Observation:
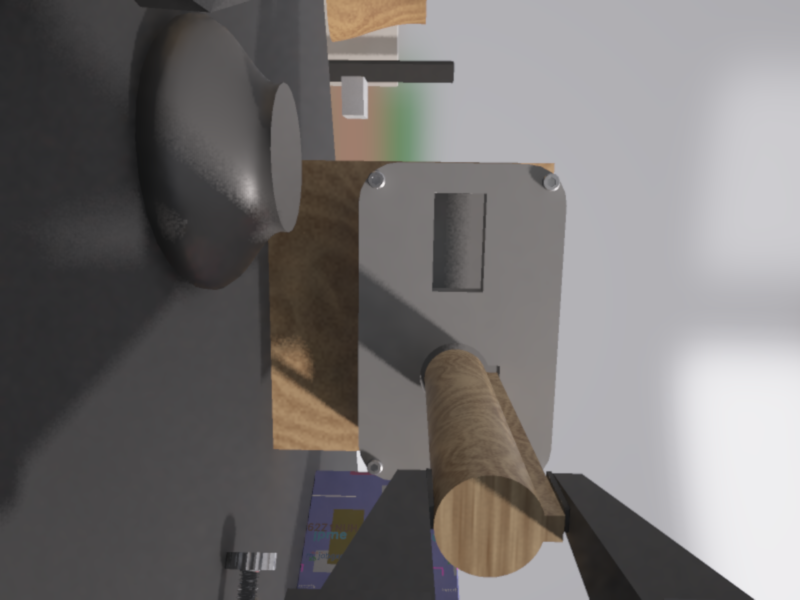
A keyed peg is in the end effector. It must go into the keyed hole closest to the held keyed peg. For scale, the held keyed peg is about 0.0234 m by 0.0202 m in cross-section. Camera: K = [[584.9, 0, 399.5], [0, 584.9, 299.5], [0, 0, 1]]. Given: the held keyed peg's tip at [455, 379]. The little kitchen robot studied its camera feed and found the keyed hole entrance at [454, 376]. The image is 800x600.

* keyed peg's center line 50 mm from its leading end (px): [470, 443]
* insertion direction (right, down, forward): [0.02, -0.18, 0.98]
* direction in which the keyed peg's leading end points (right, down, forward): [0.02, -0.18, 0.98]
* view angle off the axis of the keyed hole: 18.0°
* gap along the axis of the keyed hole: 2.9 mm
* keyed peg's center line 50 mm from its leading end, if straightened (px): [470, 443]
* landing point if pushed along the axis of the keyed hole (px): [454, 376]
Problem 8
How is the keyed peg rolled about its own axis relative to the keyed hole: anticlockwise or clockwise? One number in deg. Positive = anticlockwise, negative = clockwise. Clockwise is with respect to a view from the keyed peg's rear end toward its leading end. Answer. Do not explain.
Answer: 0.0
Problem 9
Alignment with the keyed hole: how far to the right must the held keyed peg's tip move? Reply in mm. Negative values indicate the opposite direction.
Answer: 0.0
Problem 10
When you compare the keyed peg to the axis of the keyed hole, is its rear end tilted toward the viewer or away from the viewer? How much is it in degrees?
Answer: 0.0°
